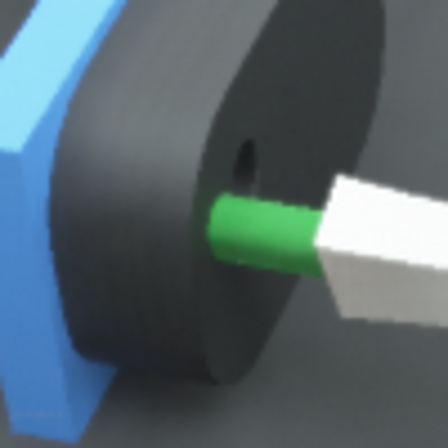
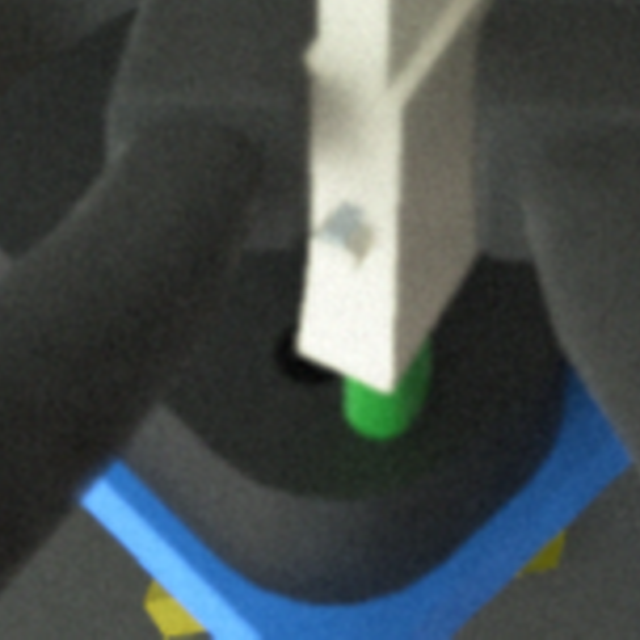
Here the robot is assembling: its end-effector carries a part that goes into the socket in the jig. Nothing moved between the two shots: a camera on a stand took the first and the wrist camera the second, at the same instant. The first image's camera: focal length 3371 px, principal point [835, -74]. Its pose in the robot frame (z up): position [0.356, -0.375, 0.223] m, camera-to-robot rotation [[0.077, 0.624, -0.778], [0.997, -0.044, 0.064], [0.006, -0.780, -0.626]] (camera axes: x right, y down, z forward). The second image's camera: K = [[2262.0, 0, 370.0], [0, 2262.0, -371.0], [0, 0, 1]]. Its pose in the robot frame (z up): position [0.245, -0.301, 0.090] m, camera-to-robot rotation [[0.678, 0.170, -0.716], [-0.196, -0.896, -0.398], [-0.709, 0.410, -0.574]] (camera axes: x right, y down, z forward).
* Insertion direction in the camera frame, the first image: [-0.97, -0.15, 0.17]

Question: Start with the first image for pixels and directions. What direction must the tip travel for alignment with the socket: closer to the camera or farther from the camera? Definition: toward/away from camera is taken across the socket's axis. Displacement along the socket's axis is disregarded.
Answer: Farther

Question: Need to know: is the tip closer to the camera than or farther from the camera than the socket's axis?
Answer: Closer
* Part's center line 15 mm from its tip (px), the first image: [387, 256]
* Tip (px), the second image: [387, 398]

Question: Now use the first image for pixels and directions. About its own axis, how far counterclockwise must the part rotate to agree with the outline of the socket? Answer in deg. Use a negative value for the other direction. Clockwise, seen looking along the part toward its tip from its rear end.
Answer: -17

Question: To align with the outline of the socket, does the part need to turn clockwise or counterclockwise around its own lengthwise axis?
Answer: Clockwise
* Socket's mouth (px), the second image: [322, 343]
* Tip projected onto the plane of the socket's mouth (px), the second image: [386, 399]

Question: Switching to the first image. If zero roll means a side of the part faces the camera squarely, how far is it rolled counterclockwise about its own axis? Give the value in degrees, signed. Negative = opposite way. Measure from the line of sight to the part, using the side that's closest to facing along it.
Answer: -27
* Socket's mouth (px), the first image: [245, 177]

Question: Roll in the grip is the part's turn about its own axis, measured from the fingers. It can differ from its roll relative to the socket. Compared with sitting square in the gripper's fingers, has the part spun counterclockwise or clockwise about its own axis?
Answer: Clockwise
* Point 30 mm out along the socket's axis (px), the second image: [325, 49]
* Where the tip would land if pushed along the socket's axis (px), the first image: [219, 227]
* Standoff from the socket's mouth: 0 mm
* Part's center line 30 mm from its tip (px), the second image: [397, 103]

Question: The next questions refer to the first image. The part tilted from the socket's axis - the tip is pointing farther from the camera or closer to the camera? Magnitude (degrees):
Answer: 0°

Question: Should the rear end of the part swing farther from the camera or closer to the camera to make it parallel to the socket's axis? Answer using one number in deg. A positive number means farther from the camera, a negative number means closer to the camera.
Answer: 0
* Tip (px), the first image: [220, 227]
